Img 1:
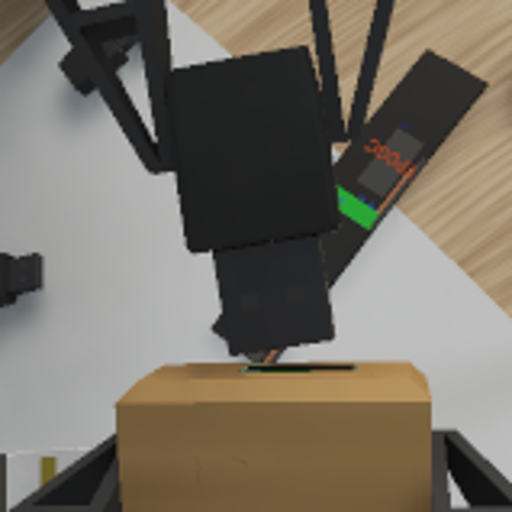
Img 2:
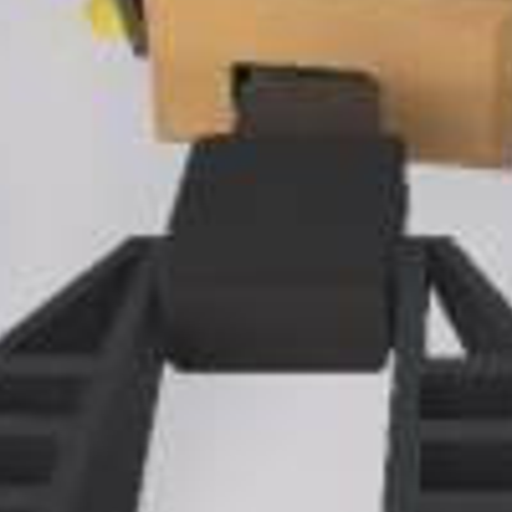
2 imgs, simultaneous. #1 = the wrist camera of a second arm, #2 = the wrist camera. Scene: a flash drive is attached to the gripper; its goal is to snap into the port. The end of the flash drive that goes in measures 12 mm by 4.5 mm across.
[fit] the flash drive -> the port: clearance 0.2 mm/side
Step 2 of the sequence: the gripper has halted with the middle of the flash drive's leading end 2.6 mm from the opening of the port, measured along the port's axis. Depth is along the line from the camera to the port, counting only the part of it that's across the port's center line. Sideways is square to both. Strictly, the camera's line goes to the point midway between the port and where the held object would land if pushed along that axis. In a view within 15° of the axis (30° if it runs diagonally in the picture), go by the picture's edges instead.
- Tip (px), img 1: (283, 346)
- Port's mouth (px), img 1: (299, 368)
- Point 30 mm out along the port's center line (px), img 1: (296, 104)
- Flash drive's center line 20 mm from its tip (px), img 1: (256, 171)
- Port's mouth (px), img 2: (301, 93)
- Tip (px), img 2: (313, 102)
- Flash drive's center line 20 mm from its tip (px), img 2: (291, 229)
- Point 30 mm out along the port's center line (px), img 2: (206, 289)
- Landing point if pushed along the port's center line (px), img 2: (320, 88)
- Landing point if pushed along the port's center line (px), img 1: (283, 369)
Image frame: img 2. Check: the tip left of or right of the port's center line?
Right
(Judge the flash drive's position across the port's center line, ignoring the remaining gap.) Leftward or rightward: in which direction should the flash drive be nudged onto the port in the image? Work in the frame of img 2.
Leftward
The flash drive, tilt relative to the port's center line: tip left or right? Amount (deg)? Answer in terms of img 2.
7.4 degrees left
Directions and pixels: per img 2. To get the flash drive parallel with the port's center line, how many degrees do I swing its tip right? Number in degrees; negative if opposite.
7.4
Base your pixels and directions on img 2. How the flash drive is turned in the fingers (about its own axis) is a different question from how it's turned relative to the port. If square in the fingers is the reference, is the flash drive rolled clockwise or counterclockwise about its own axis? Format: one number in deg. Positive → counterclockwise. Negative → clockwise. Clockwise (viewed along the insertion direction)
0.0
